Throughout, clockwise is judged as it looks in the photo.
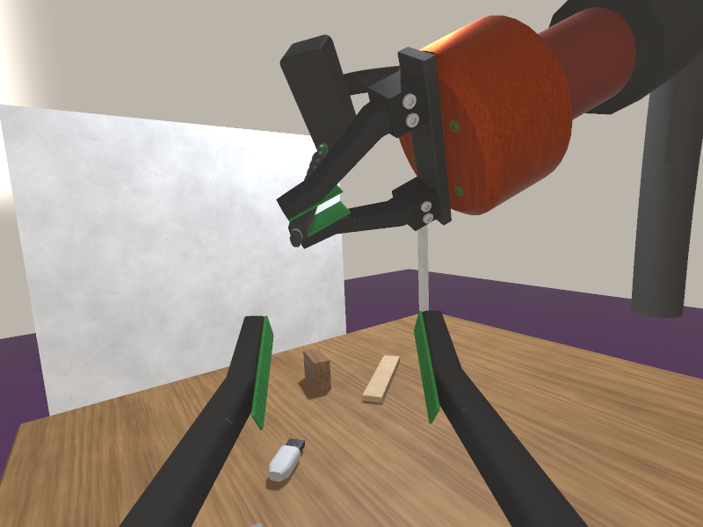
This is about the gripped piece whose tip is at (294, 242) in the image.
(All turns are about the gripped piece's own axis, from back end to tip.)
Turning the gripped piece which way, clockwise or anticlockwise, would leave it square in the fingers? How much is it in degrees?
anticlockwise, 8°

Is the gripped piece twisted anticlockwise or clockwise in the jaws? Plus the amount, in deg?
clockwise, 8°
